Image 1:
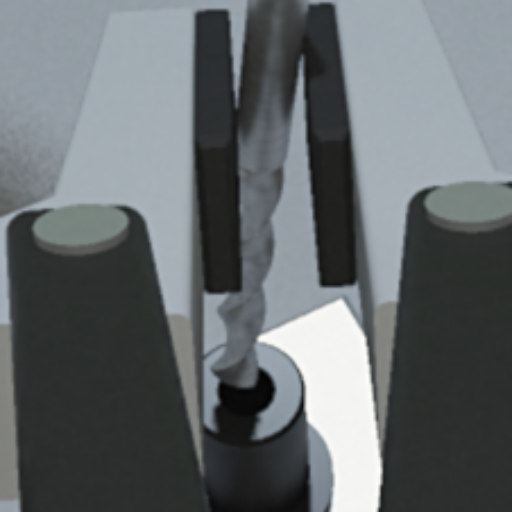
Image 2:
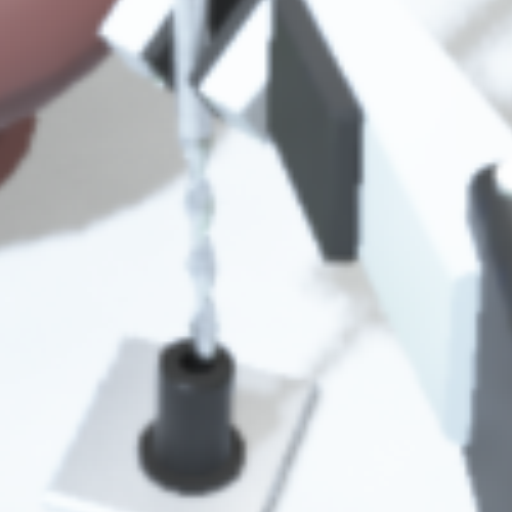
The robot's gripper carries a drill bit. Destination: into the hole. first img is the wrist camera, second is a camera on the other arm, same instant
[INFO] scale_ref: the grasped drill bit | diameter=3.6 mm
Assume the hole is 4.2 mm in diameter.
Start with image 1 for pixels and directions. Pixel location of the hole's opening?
[246, 390]
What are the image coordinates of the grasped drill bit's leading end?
[233, 375]
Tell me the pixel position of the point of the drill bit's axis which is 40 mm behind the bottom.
[269, 72]
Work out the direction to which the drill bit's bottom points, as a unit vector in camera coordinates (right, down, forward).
[-0.06, 0.50, 0.86]
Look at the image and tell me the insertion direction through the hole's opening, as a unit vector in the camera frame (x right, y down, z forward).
[0.04, 0.50, 0.87]
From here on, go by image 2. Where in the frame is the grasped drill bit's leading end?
[204, 347]
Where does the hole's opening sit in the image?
[197, 361]
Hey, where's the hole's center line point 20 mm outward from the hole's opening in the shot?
[205, 235]
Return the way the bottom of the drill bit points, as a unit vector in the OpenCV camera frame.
[0.12, 0.78, 0.62]
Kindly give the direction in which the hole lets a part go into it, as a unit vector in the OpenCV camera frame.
[0.06, 0.73, 0.68]
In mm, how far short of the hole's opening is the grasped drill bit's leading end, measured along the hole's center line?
2.8 mm
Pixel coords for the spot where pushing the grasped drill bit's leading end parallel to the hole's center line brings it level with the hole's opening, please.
[203, 364]
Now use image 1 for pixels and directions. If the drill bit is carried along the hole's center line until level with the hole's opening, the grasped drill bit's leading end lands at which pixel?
[234, 392]
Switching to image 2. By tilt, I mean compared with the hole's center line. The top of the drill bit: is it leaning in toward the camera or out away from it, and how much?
Out away from the camera, 4 degrees
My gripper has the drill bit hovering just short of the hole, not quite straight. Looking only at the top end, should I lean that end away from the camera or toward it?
Toward the camera.
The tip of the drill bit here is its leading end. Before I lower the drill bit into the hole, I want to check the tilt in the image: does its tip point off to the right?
Yes
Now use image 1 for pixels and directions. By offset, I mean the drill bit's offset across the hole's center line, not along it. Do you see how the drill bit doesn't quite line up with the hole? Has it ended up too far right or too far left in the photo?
It's ended up too far left.
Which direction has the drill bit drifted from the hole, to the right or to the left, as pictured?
It has drifted to the left.
